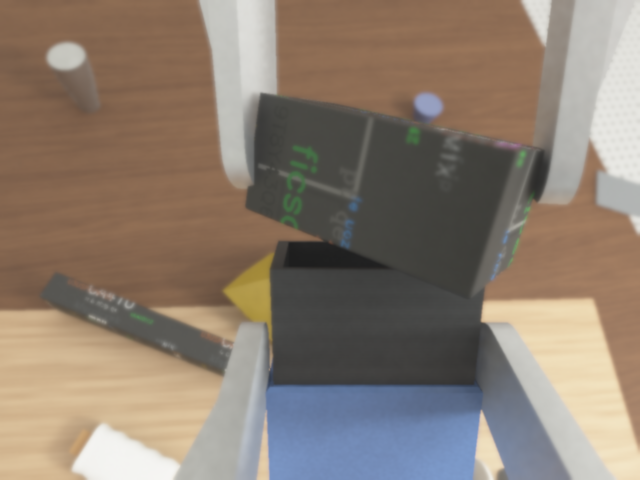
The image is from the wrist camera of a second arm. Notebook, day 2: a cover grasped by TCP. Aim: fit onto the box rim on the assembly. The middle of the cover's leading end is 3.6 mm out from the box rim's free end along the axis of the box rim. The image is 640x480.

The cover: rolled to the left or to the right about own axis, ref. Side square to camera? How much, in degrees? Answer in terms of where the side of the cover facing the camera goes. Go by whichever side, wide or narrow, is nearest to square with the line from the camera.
left, 26°
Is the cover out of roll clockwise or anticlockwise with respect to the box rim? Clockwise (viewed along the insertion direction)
clockwise
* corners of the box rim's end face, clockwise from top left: x=278, y=240, x=459, y=240, x=487, y=269, x=269, y=269
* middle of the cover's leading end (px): x=374, y=237
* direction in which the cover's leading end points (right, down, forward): [-0.18, 0.93, 0.32]
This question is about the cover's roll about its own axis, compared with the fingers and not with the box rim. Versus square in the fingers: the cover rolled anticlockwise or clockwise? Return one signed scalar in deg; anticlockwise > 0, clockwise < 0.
-21
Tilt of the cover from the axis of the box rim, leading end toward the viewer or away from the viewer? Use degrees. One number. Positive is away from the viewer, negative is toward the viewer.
+1
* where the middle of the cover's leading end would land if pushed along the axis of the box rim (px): x=373, y=261
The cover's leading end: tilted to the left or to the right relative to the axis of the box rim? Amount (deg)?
left, 11°
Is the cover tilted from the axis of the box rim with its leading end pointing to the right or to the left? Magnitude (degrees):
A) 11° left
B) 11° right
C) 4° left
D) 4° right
A
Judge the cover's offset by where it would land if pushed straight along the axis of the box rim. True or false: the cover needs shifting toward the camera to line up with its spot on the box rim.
False
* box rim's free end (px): x=372, y=253
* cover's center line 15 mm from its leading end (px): x=399, y=131
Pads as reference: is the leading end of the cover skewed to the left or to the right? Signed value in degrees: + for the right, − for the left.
-11
